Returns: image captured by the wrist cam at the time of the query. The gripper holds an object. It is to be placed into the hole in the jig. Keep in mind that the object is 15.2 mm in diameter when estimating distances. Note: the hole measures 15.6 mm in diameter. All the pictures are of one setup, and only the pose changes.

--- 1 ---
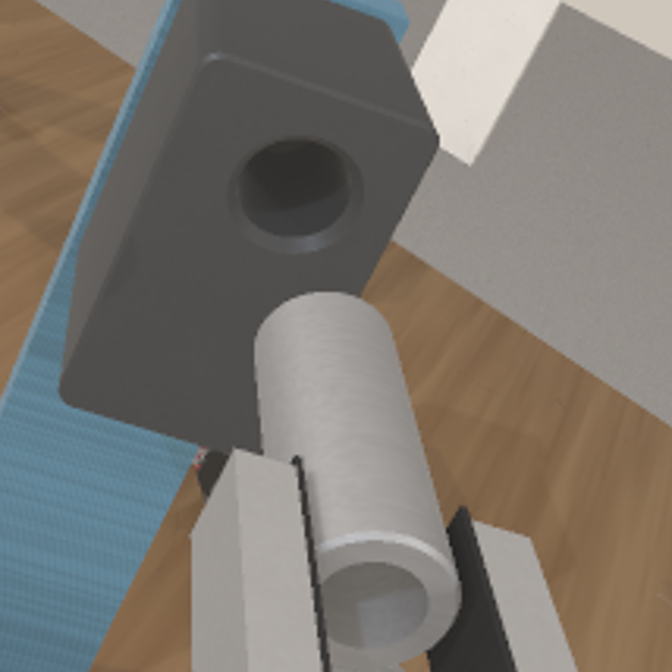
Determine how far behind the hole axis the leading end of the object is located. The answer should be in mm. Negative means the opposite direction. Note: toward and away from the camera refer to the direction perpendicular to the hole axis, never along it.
0.0

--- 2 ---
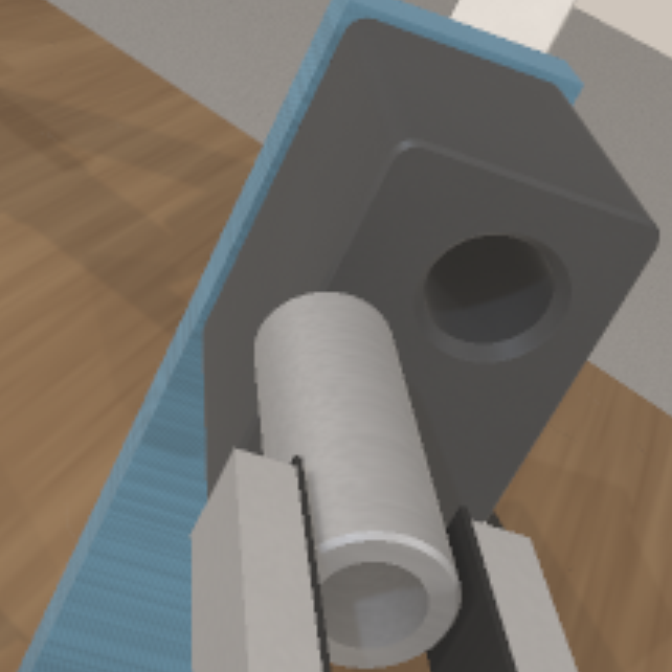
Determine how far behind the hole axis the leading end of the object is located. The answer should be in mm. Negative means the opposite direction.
-7.7
